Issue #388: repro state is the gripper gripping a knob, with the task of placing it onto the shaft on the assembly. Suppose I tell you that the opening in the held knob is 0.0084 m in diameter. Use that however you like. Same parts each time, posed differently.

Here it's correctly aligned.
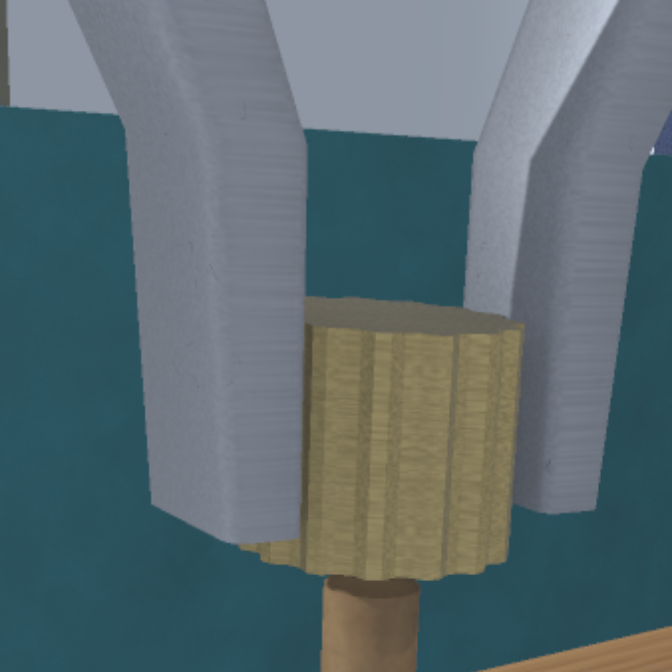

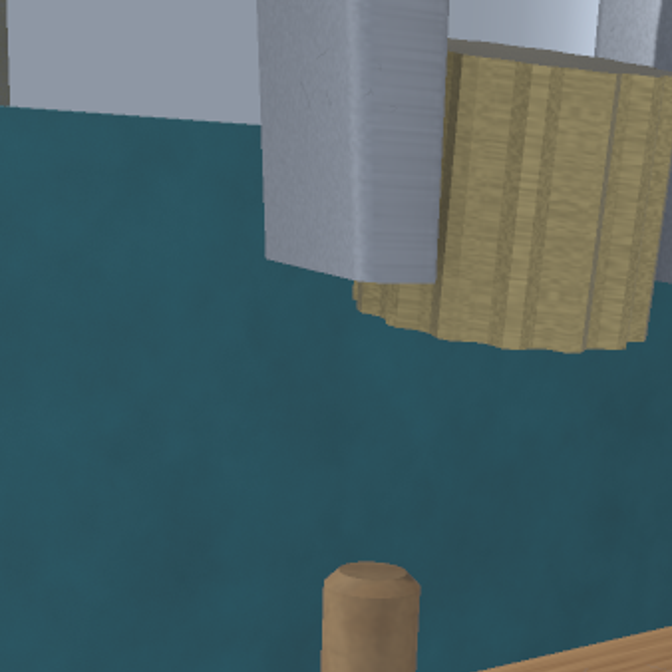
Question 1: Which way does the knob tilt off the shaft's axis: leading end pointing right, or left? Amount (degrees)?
left, 2°
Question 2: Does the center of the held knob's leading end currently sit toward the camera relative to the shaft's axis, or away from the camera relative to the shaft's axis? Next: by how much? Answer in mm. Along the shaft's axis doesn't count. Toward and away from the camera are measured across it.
toward, 5 mm

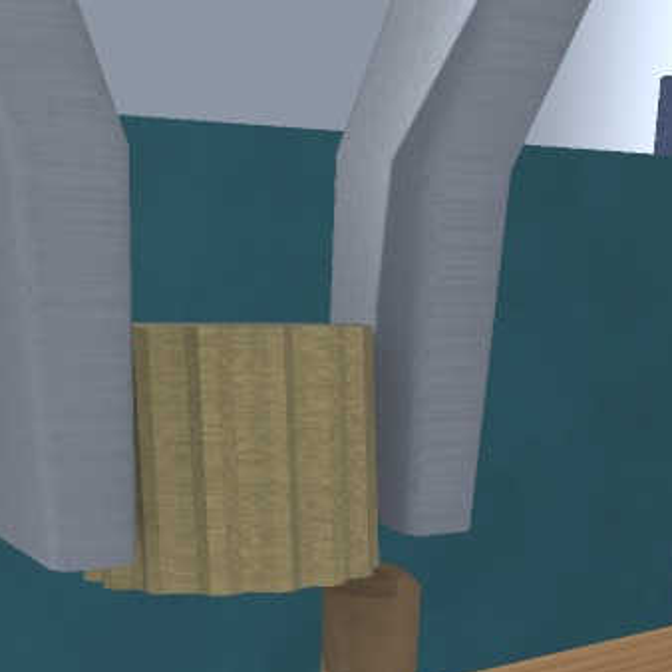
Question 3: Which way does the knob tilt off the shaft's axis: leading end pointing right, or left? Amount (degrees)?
right, 4°
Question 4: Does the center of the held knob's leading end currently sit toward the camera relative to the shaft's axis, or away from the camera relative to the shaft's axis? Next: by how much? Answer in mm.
toward, 7 mm

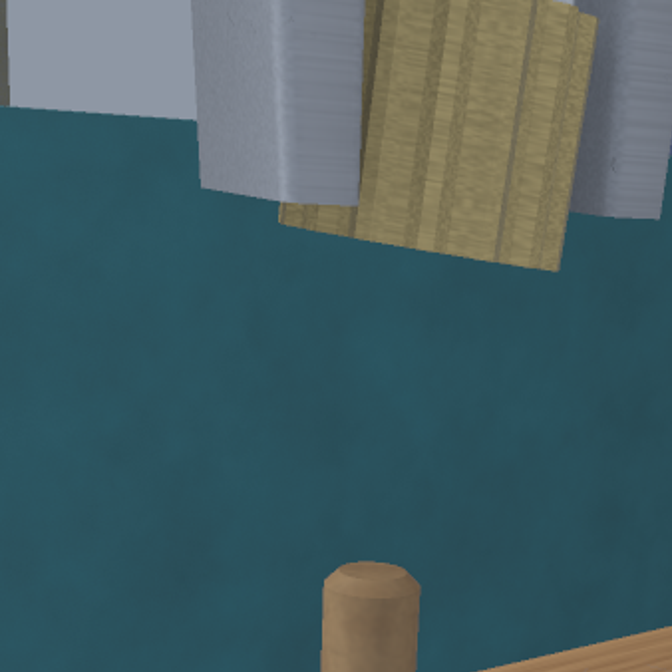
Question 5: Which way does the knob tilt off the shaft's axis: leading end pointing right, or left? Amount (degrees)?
left, 5°
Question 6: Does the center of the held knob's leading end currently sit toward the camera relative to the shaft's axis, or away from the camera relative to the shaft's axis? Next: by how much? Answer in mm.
away, 2 mm
